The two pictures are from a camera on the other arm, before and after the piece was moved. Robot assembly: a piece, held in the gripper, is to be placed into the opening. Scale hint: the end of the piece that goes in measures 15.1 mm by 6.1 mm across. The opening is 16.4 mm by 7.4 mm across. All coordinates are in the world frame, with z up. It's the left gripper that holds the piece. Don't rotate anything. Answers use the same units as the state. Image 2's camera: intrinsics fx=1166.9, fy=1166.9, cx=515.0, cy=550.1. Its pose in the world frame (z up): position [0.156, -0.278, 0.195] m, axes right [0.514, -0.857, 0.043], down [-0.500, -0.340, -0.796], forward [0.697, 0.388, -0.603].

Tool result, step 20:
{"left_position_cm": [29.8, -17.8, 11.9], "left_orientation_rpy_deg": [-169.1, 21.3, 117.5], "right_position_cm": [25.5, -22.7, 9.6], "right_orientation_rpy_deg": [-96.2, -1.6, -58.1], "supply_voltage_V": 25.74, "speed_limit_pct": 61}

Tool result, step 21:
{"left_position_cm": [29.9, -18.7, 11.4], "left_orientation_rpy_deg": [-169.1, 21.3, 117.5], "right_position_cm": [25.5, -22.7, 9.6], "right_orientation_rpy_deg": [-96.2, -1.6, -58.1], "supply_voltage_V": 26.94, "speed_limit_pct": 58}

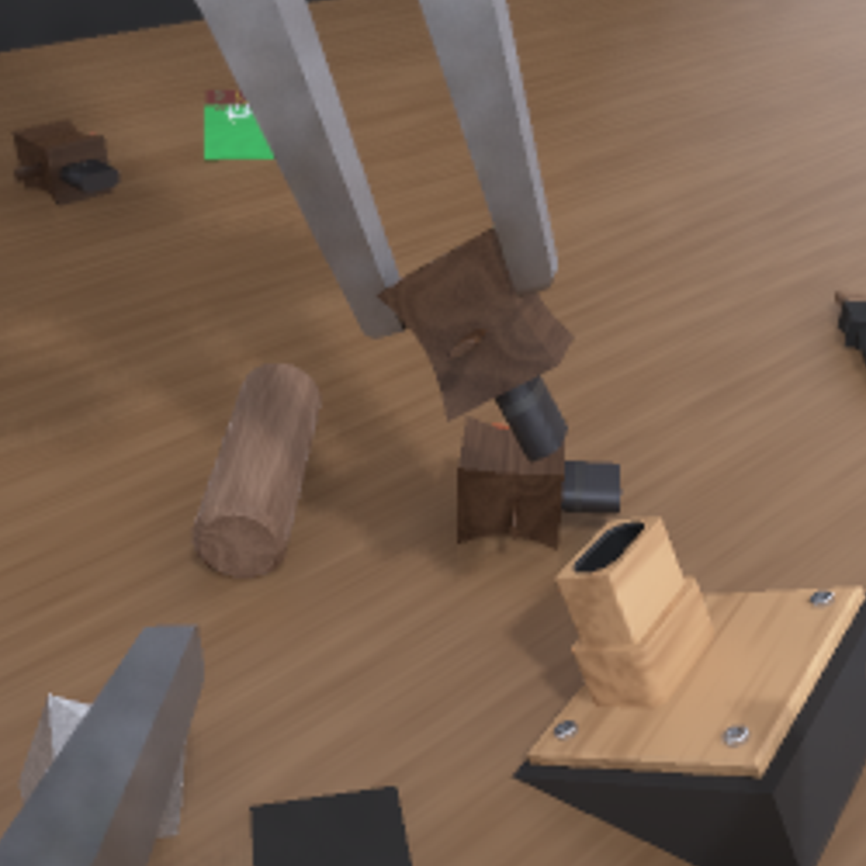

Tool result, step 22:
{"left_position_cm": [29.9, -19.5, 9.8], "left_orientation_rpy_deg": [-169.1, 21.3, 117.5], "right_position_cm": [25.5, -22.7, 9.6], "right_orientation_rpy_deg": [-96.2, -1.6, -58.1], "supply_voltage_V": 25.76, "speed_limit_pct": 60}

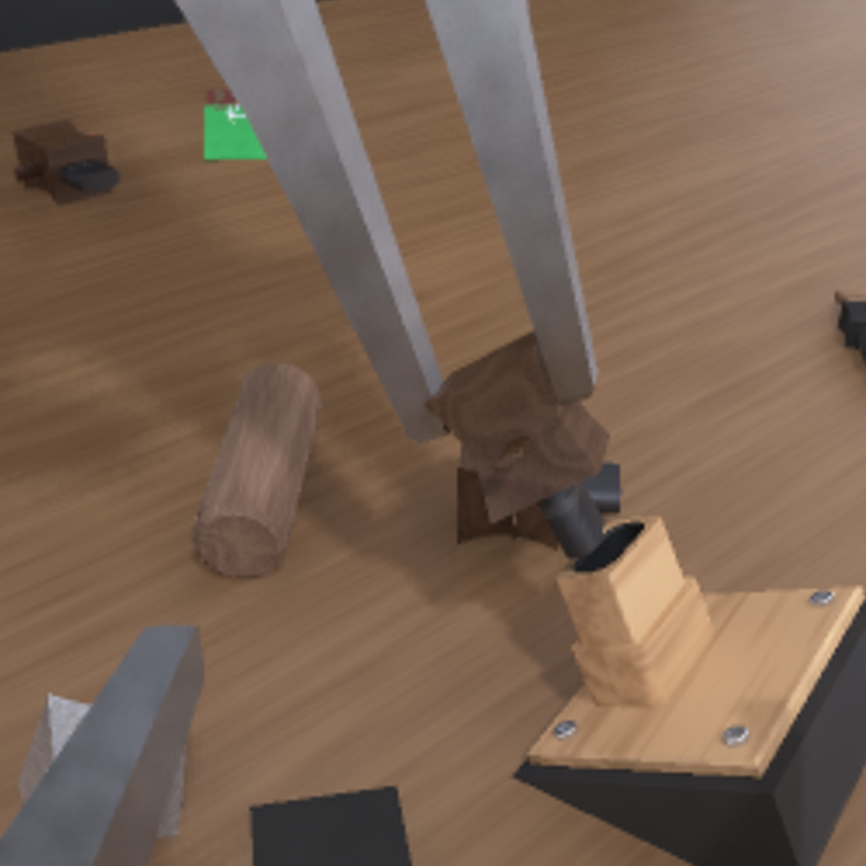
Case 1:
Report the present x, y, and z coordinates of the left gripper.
[29.9, -19.5, 9.8]
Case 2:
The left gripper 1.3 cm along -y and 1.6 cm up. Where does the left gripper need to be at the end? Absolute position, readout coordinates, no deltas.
[29.9, -20.8, 11.4]
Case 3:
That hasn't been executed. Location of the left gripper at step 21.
[29.9, -18.7, 11.4]
